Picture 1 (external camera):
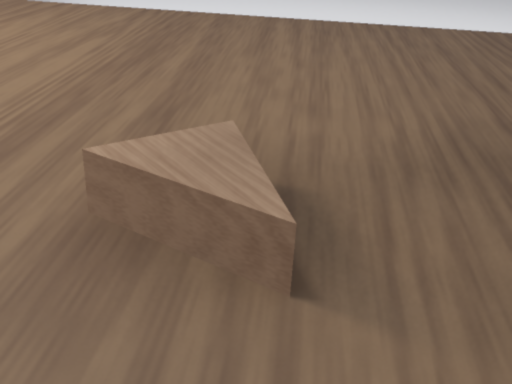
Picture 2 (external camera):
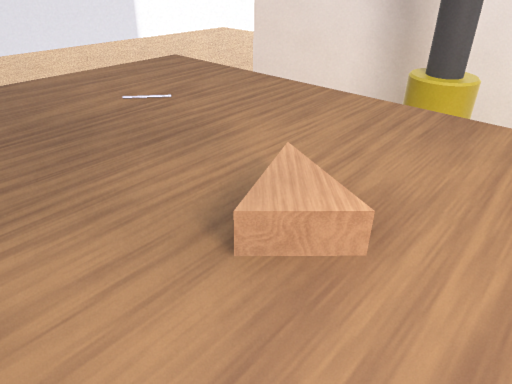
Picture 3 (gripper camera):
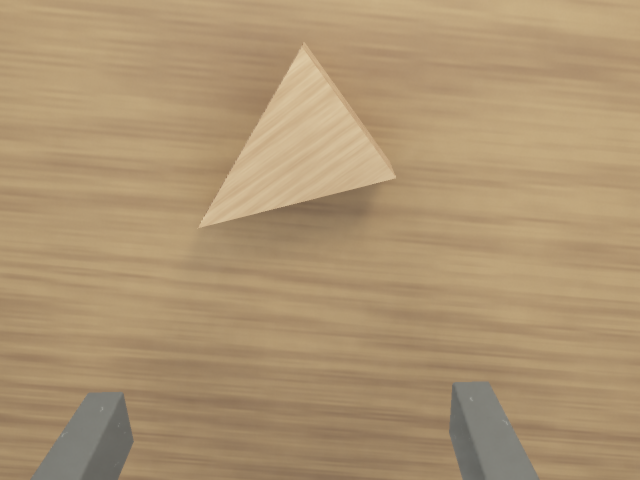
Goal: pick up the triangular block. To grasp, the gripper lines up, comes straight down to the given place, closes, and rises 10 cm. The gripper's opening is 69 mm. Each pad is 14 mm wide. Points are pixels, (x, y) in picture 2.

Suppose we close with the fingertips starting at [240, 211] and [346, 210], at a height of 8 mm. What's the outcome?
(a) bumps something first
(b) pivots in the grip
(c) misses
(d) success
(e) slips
d
